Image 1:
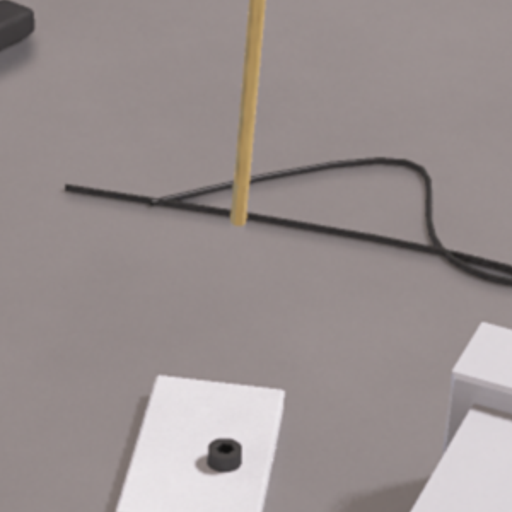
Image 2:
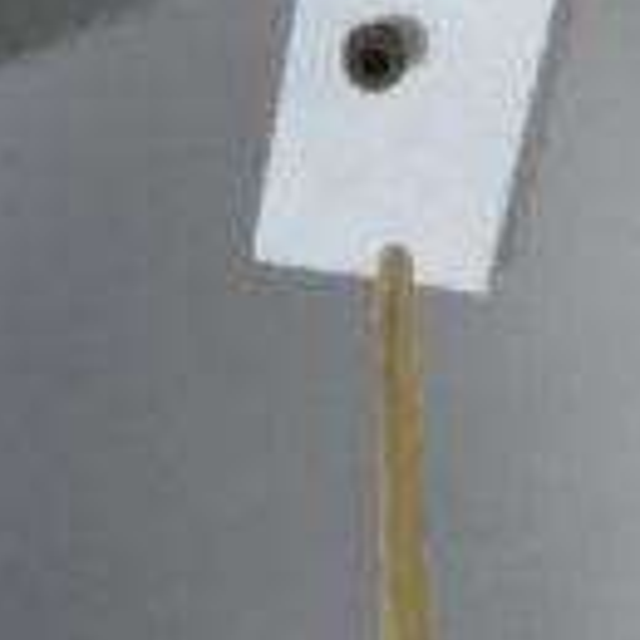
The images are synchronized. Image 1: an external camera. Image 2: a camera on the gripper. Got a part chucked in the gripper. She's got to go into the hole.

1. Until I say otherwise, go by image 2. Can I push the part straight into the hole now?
No. Turn the part 12° clockwise, as seen from its rear end. Move the part 2.6 mm away from the camera. Then push it straight in.

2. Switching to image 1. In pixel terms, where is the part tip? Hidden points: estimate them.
(237, 223)

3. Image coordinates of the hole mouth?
(225, 448)

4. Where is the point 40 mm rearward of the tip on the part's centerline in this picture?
(252, 53)

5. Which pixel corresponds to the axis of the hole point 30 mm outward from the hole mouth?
(230, 341)

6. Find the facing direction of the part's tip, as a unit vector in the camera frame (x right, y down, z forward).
[-0.07, 0.86, 0.50]

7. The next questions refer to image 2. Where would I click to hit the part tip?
(395, 257)

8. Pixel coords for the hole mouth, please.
(375, 62)

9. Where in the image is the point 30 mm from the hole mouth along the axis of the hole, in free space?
(383, 152)

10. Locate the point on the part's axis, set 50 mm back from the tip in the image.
(404, 580)

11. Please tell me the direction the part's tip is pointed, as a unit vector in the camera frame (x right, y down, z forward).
[-0.08, -0.56, 0.82]

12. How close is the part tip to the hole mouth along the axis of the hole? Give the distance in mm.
62.2 mm

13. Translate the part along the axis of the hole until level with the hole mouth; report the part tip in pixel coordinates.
(374, 42)

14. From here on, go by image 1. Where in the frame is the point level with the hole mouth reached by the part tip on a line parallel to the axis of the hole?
(225, 454)

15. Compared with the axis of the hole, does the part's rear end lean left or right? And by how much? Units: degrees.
right, 2°

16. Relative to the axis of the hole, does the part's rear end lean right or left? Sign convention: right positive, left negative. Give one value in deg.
2
